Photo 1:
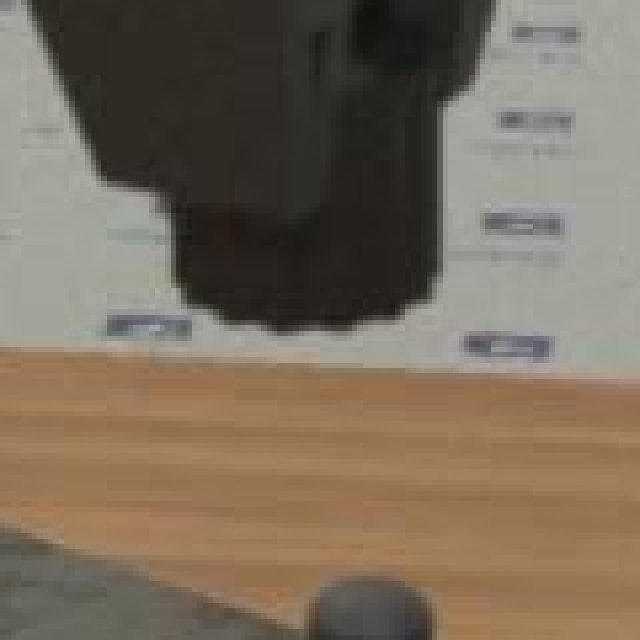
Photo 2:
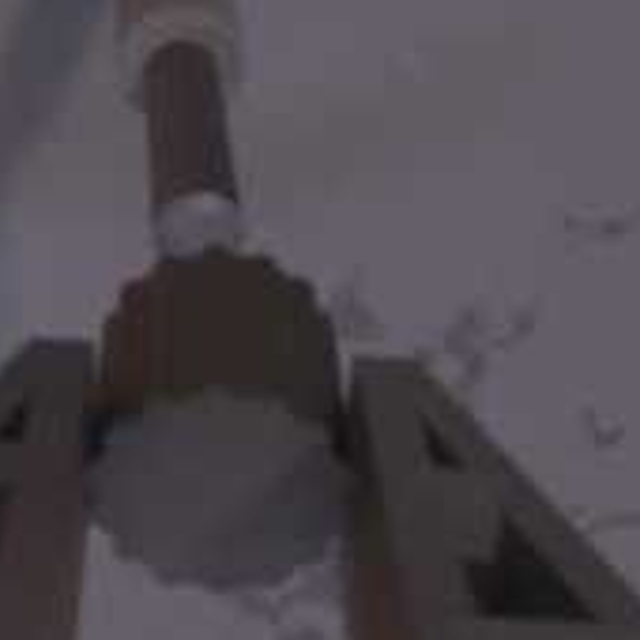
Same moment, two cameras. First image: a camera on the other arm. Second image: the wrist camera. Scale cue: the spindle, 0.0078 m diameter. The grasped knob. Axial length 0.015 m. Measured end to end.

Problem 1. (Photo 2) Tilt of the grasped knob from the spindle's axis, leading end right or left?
right
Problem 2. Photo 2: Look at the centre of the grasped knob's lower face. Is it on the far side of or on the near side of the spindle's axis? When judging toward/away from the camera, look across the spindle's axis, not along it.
near side
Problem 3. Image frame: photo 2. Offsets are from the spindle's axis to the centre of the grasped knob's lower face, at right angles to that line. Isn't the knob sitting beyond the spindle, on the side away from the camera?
No
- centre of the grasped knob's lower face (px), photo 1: (307, 278)
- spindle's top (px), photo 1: (371, 596)
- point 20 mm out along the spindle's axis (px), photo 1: (378, 288)
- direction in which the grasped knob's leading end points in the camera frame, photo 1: [-0.02, 0.87, 0.49]
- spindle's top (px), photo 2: (199, 240)
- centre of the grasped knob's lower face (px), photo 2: (218, 342)
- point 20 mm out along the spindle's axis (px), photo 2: (217, 397)
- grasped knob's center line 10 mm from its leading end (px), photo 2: (218, 443)
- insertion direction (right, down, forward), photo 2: [0.00, -0.46, 0.89]
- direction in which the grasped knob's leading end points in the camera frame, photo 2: [0.07, -0.46, 0.88]
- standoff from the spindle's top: 19.8 mm
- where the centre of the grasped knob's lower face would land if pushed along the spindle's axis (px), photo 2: (200, 192)
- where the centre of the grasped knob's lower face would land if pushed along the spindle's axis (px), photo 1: (303, 581)
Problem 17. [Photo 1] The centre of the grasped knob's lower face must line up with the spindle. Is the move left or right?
right
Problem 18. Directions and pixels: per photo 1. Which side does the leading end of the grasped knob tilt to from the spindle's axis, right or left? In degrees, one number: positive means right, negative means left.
2
